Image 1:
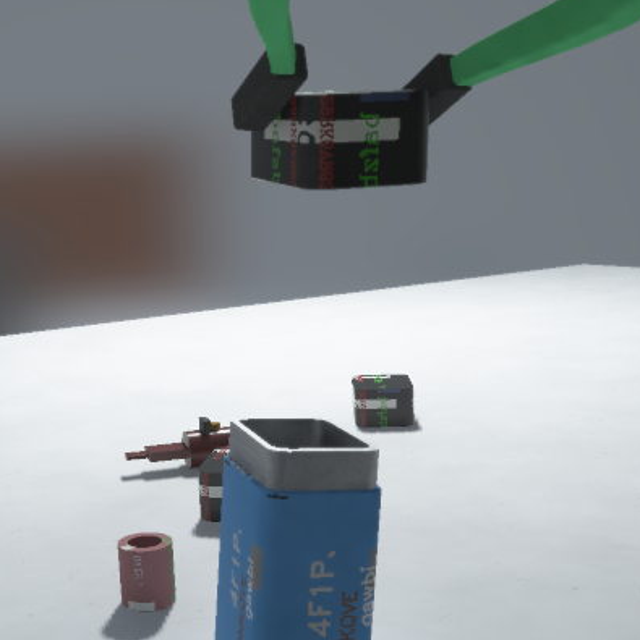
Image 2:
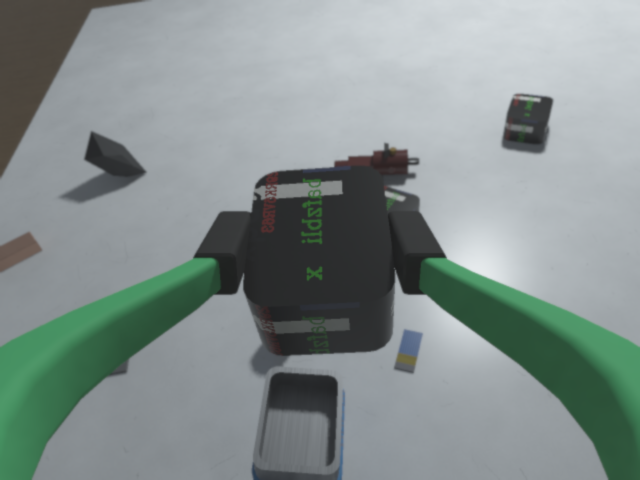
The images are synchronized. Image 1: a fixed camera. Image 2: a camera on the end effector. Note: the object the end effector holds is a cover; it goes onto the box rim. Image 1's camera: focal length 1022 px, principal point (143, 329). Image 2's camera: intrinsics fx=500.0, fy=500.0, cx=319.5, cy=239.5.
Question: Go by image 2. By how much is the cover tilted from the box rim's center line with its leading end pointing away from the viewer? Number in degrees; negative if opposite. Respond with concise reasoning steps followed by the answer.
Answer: Leading end at (325, 282)
20 mm back along its center line: (319, 233)
If it were straight, that would be at (327, 227)
The difference has a component of 5.1 px toward the viewer
At about 2.83 px/mm, that's 5.1 / 2.83 = 1.8 mm
Its tail end leans asin(1.8 / 20) = 5° that way, so its leading end points away from the viewer
Answer: 5
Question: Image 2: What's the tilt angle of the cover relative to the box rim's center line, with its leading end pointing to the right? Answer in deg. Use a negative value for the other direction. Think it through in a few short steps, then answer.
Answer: Leading end at (325, 282)
20 mm back along its center line: (319, 233)
If it were straight, that would be at (327, 227)
The difference has a component of 8.3 px to the left
At about 4.15 px/mm, that's 8.3 / 4.15 = 2.0 mm
Its tail end leans asin(2.0 / 20) = 6° that way, so its leading end points to the right
Answer: 6
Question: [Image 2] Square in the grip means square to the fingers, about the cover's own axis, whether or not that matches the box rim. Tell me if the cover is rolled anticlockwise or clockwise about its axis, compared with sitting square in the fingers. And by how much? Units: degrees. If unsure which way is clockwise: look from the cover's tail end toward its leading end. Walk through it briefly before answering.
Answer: Across its leading end, its midline runs from (264, 285) to (387, 279)
Square in the fingers, that would run from (264, 285) to (387, 279)
So it's rolled about 0°
Answer: 0 degrees
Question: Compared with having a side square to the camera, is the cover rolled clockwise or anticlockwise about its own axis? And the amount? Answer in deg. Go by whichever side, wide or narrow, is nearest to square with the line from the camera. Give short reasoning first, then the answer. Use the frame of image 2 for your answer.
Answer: Across its leading end, its midline runs from (264, 285) to (387, 279)
Square to the camera, that would run from (264, 290) to (386, 274)
So it's rolled about 6° clockwise
Answer: 6 degrees clockwise
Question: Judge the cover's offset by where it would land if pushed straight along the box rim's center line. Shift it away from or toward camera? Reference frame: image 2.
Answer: Toward
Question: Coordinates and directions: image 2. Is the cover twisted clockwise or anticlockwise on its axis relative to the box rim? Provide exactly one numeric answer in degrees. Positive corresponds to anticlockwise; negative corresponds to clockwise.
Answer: 4
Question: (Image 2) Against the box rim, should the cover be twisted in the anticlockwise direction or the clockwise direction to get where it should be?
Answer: clockwise
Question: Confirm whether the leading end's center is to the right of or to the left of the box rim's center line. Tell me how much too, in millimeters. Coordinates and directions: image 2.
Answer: 7.6 mm right
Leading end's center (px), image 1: (334, 180)
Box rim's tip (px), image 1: (301, 432)
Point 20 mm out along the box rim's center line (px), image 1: (305, 356)
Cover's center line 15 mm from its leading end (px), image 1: (335, 120)
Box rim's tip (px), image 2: (300, 416)
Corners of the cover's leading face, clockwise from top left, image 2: (269, 227), (380, 220), (395, 351), (258, 357)
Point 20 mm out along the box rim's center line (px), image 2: (299, 386)
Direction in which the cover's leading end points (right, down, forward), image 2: [0.09, 0.65, 0.75]
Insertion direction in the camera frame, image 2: [-0.01, 0.72, 0.69]
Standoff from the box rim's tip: 65.0 mm
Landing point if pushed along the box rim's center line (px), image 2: (321, 402)
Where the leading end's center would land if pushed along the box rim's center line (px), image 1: (319, 427)
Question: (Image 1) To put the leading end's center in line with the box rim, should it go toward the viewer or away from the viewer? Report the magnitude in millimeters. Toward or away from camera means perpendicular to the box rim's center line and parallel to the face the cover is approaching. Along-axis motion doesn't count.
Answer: 8.0 mm toward
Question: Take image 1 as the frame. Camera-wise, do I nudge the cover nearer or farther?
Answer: nearer
